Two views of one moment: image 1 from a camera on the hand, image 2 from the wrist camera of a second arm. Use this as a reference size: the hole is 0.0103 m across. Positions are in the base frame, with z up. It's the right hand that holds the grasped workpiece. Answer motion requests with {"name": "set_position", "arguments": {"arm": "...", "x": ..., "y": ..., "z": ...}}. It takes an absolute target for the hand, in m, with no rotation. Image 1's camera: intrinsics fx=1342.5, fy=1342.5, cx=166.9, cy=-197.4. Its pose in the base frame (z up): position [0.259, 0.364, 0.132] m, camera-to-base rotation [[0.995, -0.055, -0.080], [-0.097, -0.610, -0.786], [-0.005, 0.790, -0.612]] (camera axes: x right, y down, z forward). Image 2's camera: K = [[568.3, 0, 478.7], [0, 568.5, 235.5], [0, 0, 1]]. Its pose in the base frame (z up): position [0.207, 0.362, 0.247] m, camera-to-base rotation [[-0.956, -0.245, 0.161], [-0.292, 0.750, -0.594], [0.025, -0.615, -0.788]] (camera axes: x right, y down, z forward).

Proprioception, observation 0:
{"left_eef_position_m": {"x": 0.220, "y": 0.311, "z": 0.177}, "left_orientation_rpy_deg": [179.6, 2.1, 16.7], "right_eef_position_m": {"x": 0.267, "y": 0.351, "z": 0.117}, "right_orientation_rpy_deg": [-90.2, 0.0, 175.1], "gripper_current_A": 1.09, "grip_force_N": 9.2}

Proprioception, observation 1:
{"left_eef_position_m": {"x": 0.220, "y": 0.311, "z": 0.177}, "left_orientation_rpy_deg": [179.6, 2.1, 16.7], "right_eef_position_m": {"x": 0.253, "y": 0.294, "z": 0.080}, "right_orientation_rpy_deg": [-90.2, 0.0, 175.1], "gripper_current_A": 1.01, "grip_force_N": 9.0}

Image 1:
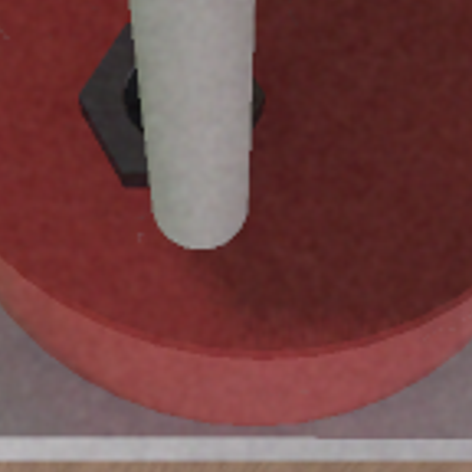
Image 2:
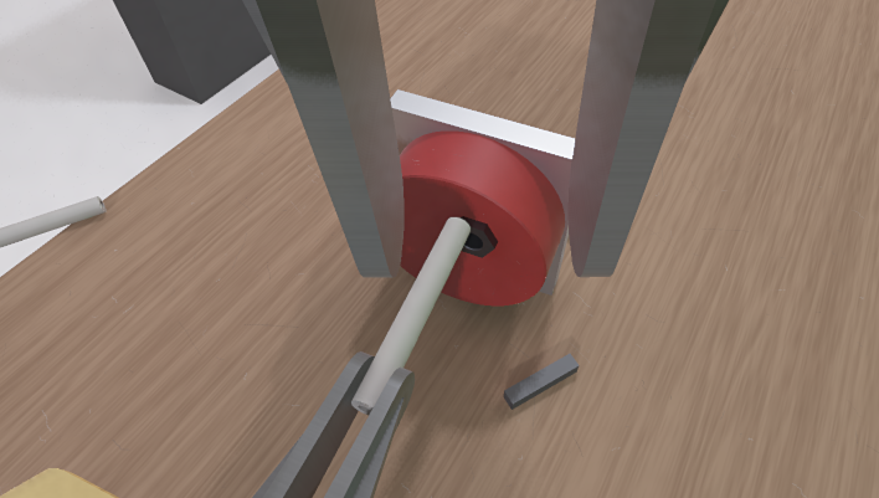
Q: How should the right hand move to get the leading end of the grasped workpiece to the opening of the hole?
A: {"name": "set_position", "arguments": {"arm": "right", "x": 0.250, "y": 0.289, "z": 0.066}}
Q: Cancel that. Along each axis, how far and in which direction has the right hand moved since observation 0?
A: {"x": -0.014, "y": -0.057, "z": -0.037}
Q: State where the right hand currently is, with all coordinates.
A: {"x": 0.253, "y": 0.294, "z": 0.080}
